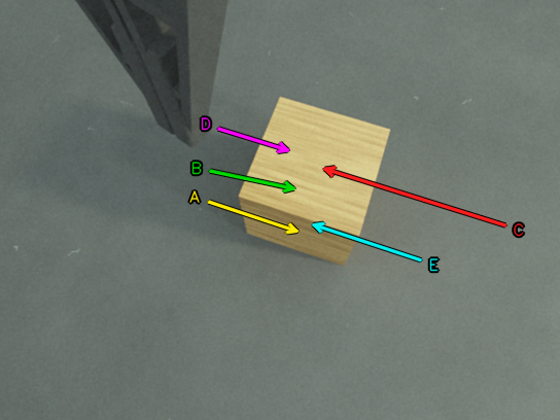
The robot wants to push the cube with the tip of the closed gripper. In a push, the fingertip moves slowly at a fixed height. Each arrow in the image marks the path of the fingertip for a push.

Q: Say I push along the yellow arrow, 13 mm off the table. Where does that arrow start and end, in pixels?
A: From (209, 201) to (296, 231)

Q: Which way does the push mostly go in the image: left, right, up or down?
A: right

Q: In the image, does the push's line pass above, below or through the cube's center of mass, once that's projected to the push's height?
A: Below it

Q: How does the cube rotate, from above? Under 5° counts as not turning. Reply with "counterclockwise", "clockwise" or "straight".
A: counterclockwise
